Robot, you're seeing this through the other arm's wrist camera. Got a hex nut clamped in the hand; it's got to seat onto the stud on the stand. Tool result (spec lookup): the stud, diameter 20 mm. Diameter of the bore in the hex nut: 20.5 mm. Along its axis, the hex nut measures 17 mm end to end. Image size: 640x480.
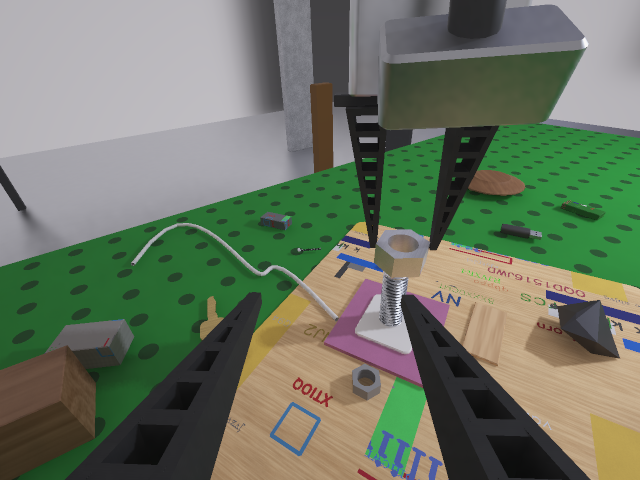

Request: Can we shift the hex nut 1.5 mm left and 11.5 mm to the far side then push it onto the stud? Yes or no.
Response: No. Swing the hex nut's top 3 degrees to the far side, pivoting on its leading end. Then make that move, and push it straight on.
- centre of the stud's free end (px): (396, 270)
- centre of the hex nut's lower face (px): (399, 262)
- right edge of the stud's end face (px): (408, 272)
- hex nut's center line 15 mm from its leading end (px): (402, 245)
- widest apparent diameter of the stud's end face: 24 px
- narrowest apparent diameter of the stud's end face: 14 px
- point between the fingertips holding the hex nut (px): (402, 247)
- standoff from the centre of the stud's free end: 16.9 mm
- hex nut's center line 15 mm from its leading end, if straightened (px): (402, 244)
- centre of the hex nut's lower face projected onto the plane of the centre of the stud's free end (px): (397, 280)
